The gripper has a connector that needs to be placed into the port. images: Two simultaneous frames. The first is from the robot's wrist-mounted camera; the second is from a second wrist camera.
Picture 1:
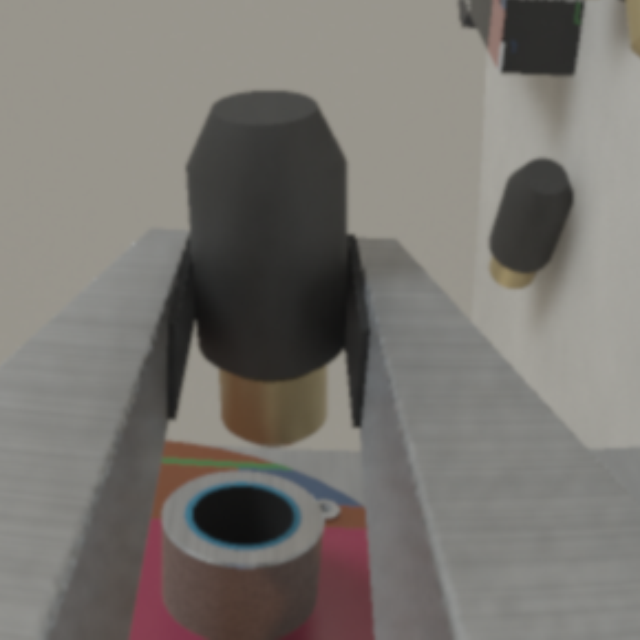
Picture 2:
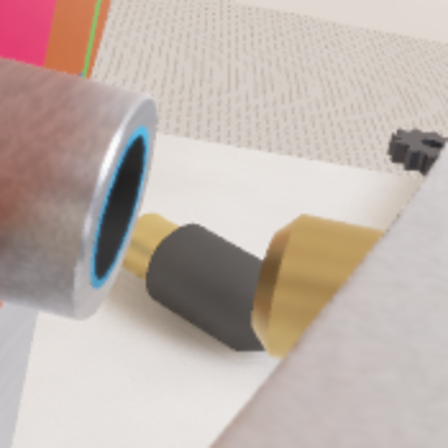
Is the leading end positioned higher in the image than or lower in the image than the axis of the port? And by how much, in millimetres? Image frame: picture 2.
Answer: Lower, 3.4 mm
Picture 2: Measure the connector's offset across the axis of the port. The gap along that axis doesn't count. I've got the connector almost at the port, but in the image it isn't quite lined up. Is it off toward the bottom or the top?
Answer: bottom
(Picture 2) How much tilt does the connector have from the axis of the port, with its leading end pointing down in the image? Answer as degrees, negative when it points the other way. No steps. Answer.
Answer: 2
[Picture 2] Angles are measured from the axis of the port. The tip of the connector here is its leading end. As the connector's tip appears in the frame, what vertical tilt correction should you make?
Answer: Tip tilted up
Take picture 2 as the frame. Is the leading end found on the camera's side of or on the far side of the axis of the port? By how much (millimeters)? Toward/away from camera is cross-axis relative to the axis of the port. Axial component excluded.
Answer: Far side, 1.4 mm
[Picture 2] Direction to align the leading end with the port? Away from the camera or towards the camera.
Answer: Towards
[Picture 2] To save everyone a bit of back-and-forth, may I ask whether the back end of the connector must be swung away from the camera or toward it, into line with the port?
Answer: Away
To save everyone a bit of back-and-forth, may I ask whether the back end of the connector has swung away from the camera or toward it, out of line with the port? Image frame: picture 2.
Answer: Toward
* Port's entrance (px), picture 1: (243, 514)
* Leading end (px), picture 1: (274, 425)
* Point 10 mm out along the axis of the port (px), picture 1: (245, 457)
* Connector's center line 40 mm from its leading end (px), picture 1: (265, 147)
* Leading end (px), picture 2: (267, 279)
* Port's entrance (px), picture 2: (120, 206)
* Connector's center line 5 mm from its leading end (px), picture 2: (316, 290)
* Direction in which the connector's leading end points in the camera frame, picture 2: [-0.98, -0.19, 0.09]
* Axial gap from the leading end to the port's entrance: 15.6 mm
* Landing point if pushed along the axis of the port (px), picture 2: (112, 241)
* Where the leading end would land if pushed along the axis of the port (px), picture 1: (269, 516)
